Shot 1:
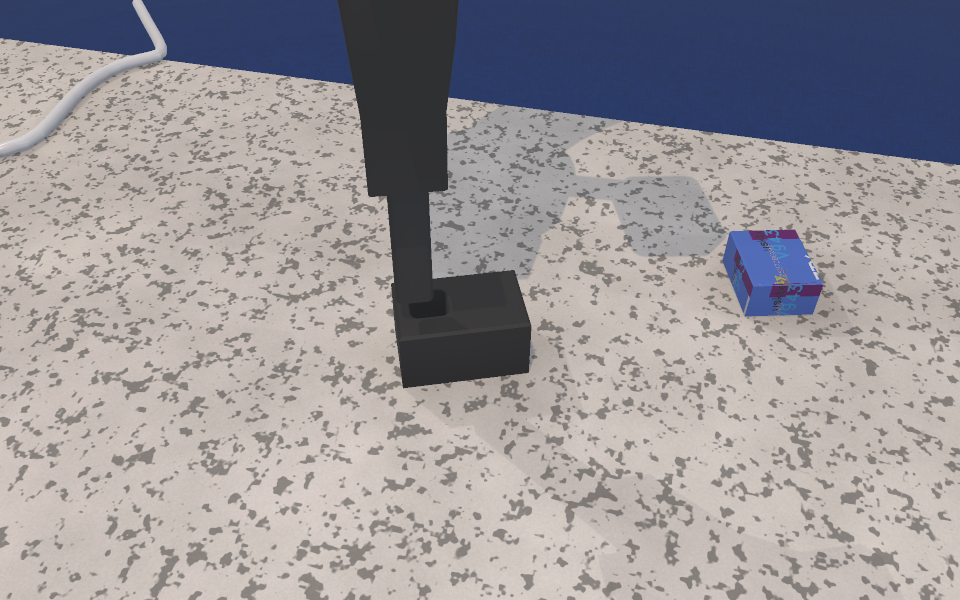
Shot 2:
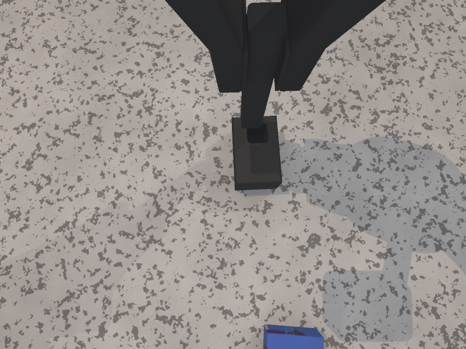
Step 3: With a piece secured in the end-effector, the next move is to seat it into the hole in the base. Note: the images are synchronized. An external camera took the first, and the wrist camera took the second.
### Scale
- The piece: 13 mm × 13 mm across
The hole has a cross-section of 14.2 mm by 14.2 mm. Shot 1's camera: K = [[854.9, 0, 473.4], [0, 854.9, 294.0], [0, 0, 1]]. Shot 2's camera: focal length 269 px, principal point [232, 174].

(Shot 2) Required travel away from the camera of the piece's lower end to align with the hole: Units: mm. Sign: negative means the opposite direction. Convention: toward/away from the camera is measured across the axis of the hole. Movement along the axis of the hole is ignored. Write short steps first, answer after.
Shot 2: tip at [250, 118], hole at [257, 132]
Shot 1: tip at [413, 290], hole at [428, 303]
Let g be the gap along the axis, d the offset away from shot 2's camera, and s the offset to the right in shot 2
s ≈ -6.2 mm
In shot 2 it looks 7.7 mm out along the axis: 0.37 g + 0.93 d + 0.04 s = 7.7
In shot 1 it looks 4.7 mm out along the axis: 0.73 g + 0.11 d + 0.67 s = 4.7
Solving: g = 11.5 mm, d = 4.0 mm
Answer: -4.0

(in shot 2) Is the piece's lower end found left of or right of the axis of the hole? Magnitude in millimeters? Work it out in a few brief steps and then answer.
Tip at [250, 118], hole at [257, 132]
Gap along the axis ≈ 11.5 mm
Pushed straight in, it lands at [249, 125]
Its miss has a component of 9.0 px left
Scale that way ≈ 1.46 px/mm
Offset = 9.0 / 1.46 = 6.2 mm
Answer: Left, 6.2 mm

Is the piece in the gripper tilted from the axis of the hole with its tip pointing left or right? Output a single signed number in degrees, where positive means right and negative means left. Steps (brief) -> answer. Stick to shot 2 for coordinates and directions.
Tip at [250, 118]
50 mm back along its center line: [257, 74]
If it were straight, that would be at [257, 74]
The difference has a component of 0.0 px right
At about 2.16 px/mm, that's 0.0 / 2.16 = 0.0 mm
Its top leans asin(0.0 / 50) = 0° that way
Answer: 0

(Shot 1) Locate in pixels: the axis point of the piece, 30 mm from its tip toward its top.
[409, 222]

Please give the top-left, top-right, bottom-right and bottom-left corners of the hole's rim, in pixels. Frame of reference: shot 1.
[407, 292], [444, 288], [450, 314], [411, 318]

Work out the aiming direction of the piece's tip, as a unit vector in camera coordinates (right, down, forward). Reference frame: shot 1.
[0.00, 0.74, 0.67]

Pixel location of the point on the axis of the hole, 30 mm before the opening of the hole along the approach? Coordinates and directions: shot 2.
[262, 114]

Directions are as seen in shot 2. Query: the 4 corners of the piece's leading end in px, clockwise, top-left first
[240, 109], [260, 109], [261, 128], [241, 128]

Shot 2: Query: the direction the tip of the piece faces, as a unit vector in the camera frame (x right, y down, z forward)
[0.00, 0.21, 0.98]

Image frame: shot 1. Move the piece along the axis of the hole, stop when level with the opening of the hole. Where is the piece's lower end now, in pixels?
[415, 314]
